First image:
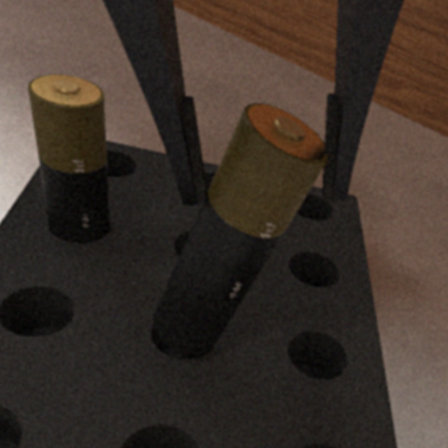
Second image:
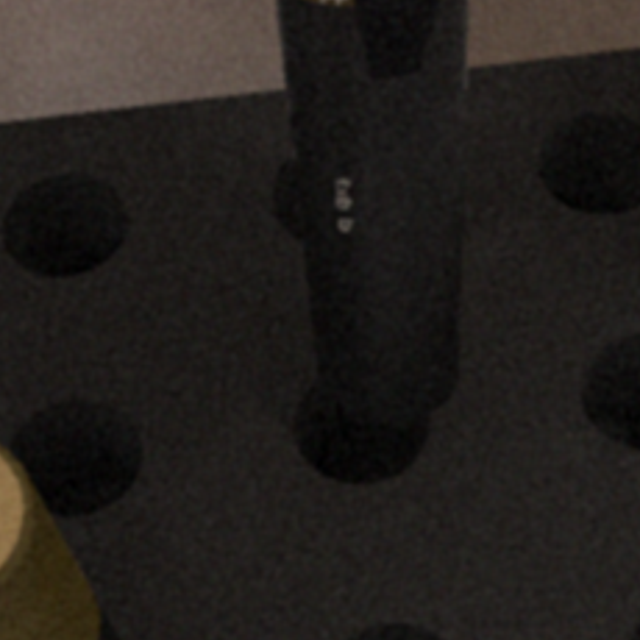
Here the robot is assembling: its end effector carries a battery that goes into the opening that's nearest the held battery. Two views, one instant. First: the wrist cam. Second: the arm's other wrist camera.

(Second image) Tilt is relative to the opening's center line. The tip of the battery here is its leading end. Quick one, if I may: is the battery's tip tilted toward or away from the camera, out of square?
Toward
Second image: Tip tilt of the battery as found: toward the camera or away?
As found, the tip is tilted 13.6° toward the camera.
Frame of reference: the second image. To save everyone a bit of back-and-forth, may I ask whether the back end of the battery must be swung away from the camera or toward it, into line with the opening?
Toward
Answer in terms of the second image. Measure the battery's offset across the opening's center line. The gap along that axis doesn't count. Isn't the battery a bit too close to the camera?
No
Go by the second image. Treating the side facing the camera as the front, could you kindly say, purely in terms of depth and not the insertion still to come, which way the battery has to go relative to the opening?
Toward the front
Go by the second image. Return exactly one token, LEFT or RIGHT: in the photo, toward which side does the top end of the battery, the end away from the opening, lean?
LEFT
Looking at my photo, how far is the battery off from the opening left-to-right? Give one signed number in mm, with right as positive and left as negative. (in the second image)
+4.3 mm
